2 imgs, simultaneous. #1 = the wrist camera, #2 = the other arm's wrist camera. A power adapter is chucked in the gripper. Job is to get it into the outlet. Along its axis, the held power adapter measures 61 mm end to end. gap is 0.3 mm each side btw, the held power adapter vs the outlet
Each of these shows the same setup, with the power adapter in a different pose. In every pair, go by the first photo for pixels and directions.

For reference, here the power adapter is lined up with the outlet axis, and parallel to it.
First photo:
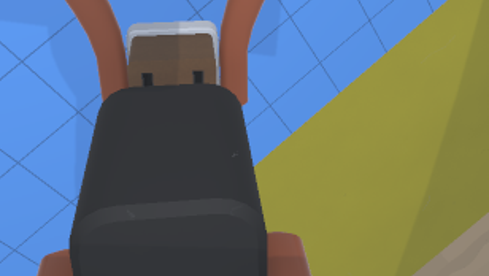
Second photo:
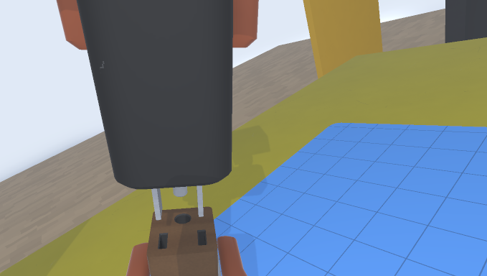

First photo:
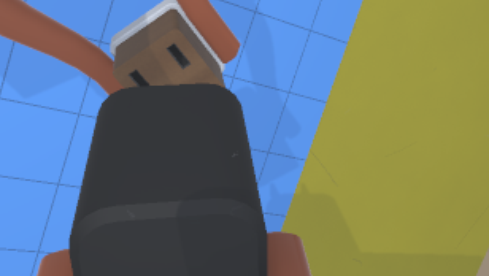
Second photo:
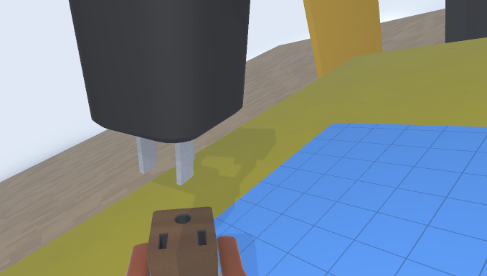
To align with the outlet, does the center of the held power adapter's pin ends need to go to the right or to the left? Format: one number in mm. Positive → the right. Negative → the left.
0.0
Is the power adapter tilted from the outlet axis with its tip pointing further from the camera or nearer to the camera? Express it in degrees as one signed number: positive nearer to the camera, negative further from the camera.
0.4
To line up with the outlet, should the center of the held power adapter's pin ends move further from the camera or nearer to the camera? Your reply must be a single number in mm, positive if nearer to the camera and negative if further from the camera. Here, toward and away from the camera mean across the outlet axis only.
-0.1
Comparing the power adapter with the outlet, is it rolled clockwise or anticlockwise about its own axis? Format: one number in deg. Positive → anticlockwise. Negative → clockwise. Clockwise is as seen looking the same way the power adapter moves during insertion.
-32.9
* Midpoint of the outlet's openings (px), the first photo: (171,82)
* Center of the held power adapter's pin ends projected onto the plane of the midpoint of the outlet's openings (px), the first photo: (171,82)
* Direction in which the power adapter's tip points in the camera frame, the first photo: [-0.14, -0.47, 0.87]

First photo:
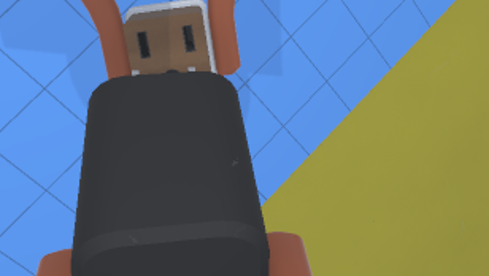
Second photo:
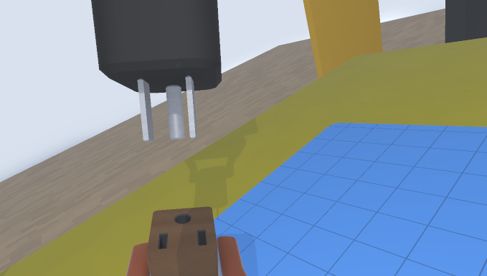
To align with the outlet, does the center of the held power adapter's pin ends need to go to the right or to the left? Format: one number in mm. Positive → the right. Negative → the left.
-0.5
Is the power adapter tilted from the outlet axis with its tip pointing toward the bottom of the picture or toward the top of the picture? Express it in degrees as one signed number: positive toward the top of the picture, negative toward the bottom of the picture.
20.9
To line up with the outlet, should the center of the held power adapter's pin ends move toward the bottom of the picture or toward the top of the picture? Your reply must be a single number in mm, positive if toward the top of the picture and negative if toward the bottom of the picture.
2.9
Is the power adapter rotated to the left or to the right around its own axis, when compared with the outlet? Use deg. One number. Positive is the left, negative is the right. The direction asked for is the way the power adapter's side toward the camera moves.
-6.0
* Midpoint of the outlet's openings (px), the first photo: (169,59)
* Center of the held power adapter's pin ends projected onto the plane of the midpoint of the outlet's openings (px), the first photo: (171,69)
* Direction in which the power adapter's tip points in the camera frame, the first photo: [-0.17, -0.60, 0.78]

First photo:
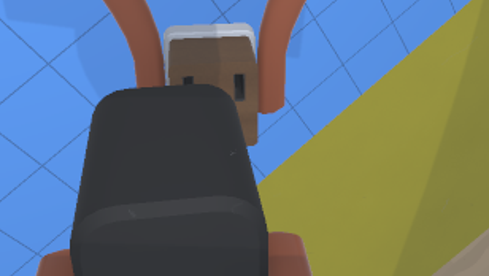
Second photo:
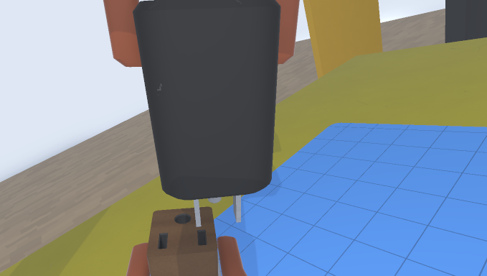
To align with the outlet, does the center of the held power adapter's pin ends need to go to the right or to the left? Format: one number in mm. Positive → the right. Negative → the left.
11.8
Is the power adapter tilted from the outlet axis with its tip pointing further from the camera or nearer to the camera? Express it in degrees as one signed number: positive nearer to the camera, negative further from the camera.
-0.5
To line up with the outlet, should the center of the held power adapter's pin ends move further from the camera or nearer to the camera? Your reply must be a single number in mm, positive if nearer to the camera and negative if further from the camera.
0.9
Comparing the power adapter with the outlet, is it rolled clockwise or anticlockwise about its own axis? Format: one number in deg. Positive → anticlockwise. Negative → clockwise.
0.2
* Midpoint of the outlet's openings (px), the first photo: (215,107)
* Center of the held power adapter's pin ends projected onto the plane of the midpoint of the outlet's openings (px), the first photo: (168,112)
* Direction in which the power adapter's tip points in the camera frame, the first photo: [-0.17, -0.46, 0.87]
